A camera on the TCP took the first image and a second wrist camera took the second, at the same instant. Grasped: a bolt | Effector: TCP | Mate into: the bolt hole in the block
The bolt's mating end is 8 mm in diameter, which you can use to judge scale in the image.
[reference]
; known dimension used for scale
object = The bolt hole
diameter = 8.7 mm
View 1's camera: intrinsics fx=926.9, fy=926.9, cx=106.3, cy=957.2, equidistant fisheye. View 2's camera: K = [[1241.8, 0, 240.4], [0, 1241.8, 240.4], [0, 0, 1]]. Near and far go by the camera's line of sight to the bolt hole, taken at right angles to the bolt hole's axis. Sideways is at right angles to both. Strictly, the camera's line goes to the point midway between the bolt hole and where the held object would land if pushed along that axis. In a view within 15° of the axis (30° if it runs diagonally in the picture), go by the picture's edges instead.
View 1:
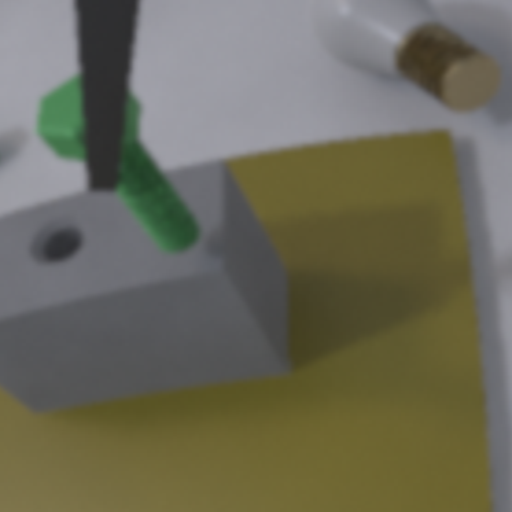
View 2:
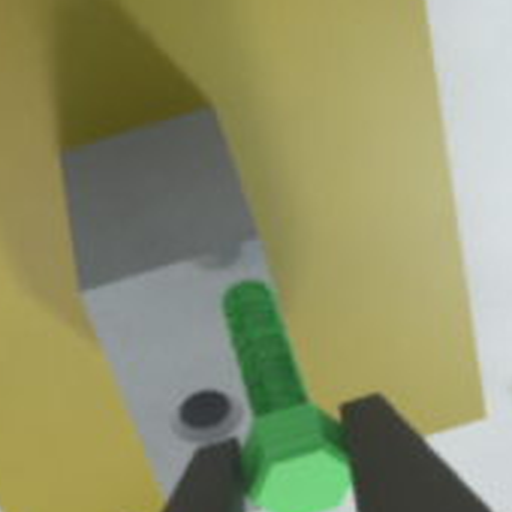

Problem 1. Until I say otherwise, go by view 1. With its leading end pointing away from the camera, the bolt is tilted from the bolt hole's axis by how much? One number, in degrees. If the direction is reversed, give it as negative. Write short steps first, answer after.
If it were straight, the bolt would be seen about 44° from end-on
It's seen about 44° from end-on
Its rear end leans 44 - 44 = 0°
Answer: 0
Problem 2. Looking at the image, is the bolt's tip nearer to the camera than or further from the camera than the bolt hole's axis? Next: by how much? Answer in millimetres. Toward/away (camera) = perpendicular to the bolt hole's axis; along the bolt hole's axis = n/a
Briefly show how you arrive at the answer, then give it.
View 1: leading end at (179, 236), bolt hole at (58, 239)
View 2: leading end at (247, 299), bolt hole at (206, 417)
Let g be the gap along the axis, d the offset away from view 1's camera, and s the offset to the right in view 1
s ≈ 17.1 mm
In view 1 it looks -12.0 mm out along the axis: 0.74 g + 0.67 d - 0.04 s = -12.0
In view 2 it looks 9.6 mm across the axis (right is positive): -0.82 d - 0.57 s = 9.6
Solving: g = 6.1 mm, d = -23.6 mm
Answer: nearer, 23.6 mm
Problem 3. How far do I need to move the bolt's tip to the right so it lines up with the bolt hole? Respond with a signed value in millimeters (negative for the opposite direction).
-17.1
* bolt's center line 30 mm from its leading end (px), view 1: (96, 126)
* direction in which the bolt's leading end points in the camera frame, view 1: [0.44, -0.08, 0.89]
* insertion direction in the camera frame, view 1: [0.44, -0.08, 0.89]
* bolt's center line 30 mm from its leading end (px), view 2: (293, 448)
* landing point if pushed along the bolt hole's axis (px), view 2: (239, 273)
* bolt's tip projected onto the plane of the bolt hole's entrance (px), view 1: (193, 255)
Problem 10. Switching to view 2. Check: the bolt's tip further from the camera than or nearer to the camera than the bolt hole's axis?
nearer
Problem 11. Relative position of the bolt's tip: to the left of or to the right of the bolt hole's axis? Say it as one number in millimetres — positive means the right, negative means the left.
10.6
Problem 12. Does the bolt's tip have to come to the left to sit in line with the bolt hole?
yes
